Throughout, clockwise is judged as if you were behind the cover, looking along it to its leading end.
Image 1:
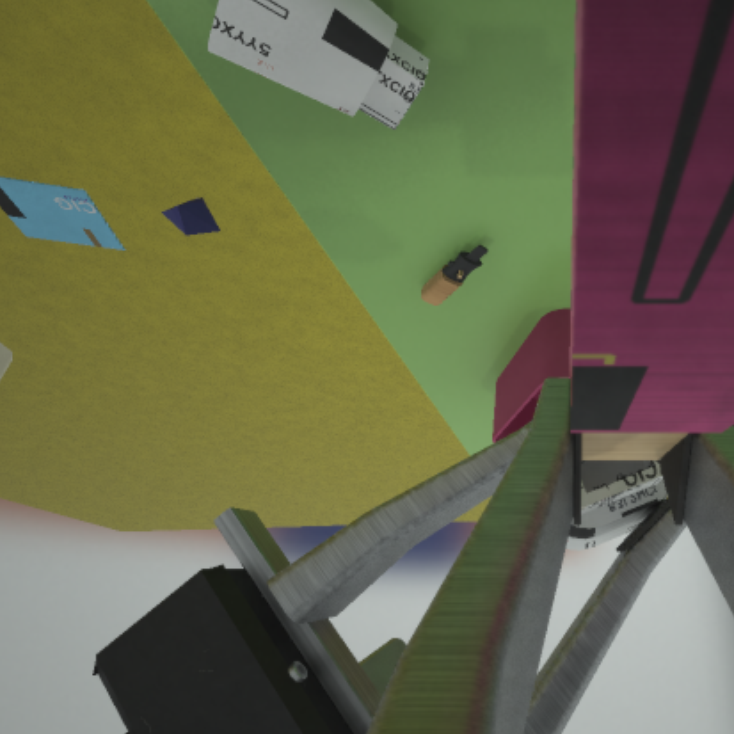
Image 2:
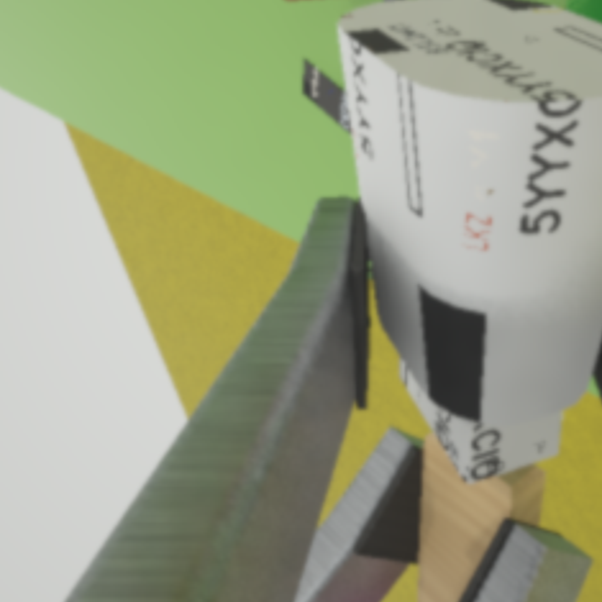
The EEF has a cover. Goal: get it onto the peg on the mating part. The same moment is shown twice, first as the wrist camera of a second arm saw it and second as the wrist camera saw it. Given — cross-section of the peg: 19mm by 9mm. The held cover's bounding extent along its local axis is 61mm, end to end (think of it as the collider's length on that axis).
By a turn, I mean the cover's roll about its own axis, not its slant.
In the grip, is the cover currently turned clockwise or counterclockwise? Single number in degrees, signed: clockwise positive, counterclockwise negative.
-22
